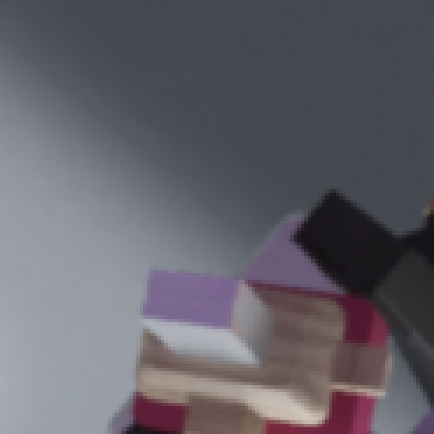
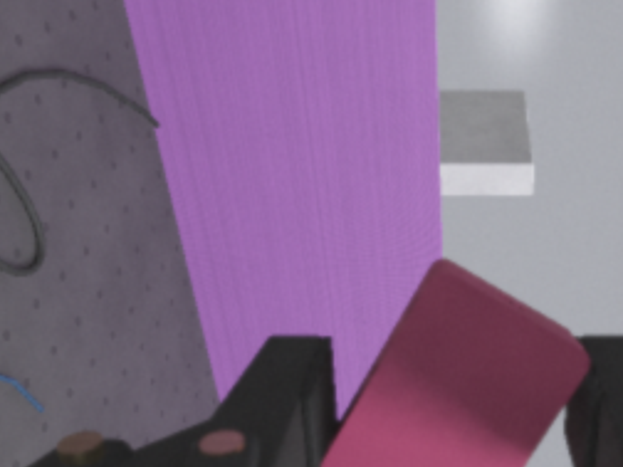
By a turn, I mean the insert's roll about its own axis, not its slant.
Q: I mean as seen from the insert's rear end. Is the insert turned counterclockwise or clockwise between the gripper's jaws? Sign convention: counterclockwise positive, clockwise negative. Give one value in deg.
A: -31
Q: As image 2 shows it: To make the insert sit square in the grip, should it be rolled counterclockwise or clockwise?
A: counterclockwise
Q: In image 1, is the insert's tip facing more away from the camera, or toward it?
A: toward
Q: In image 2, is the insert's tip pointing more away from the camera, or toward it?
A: away
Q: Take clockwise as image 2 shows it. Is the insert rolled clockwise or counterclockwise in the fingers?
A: clockwise
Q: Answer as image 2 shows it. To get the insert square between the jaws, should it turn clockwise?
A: no
